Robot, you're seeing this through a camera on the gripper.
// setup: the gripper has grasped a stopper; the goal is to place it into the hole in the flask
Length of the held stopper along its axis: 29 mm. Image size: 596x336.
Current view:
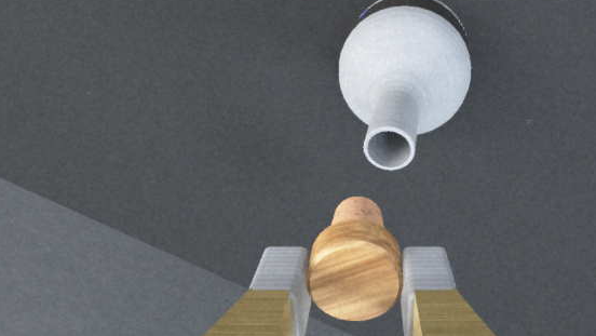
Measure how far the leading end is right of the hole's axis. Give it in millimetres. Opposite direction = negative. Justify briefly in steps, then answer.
Leading end at (358, 217), hole at (388, 149)
Gap along the axis ≈ 40.5 mm
Pushed straight in, it lands at (377, 138)
Its miss has a component of 13.6 px left
Scale that way ≈ 2.83 px/mm
Offset = 13.6 / 2.83 = 4.8 mm
So: -4.8
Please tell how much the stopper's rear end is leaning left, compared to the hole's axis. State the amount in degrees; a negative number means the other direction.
-6
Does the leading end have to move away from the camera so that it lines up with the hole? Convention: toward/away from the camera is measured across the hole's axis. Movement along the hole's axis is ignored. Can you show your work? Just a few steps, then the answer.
Leading end at (358, 217), hole at (388, 149)
Gap along the axis ≈ 40.5 mm
Pushed straight in, it lands at (377, 138)
Its miss has a component of 8.1 px towards the camera
Scale that way ≈ 2.35 px/mm
Offset = 8.1 / 2.35 = 3.4 mm
So: yes
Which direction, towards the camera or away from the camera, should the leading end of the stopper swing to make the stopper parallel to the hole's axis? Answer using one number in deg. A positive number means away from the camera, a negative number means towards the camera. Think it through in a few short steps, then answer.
If it were straight, the stopper would be seen about 44° from end-on
It's seen about 29° from end-on
Its rear end leans 44 - 29 = 15° towards the camera, so its leading end points away from the camera
So: -15
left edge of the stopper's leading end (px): (334, 213)
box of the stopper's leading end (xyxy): [334, 196, 381, 237]
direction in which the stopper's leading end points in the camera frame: [0.00, -0.38, 0.92]
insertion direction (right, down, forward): [0.14, -0.59, 0.80]
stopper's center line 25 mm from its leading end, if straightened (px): (339, 292)
